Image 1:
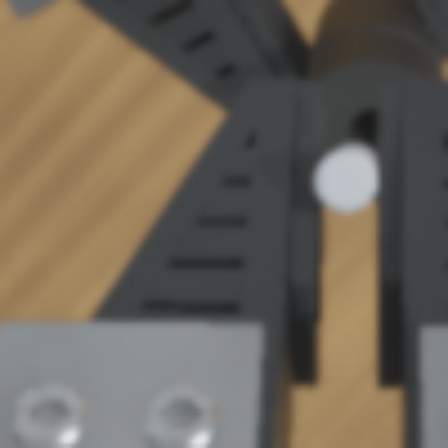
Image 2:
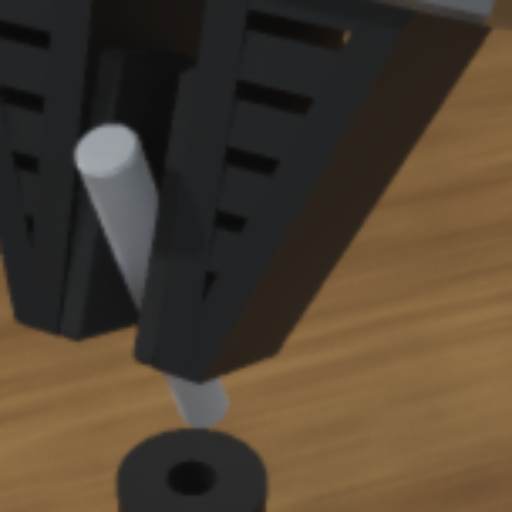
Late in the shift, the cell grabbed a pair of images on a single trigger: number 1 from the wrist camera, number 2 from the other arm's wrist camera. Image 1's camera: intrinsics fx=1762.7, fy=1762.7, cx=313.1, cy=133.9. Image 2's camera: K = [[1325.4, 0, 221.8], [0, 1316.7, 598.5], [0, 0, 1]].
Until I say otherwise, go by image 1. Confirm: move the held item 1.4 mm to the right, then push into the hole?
Not yet. Tilt the held item's back end 21° away from the viewer, pivoting on its tip. Then make that move, and guide it straight in.
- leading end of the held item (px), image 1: (354, 168)
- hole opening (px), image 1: (373, 132)
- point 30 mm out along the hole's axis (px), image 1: (363, 275)
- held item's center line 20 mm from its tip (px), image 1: (349, 176)
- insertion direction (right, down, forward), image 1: [0.06, -0.36, 0.93]
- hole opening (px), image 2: (191, 478)
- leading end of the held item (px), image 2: (204, 407)
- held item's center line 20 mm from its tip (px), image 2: (150, 263)
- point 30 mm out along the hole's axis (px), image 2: (184, 181)
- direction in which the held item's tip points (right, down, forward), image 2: [0.18, 0.39, 0.90]
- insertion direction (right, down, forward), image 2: [0.00, 0.66, 0.75]
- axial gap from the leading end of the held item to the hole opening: 8.9 mm
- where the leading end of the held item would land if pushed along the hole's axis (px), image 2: (205, 483)
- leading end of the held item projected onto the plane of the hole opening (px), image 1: (357, 132)
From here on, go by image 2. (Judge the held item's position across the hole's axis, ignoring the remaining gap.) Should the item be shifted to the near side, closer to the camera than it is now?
No
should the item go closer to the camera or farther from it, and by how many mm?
farther from the camera, 0.7 mm
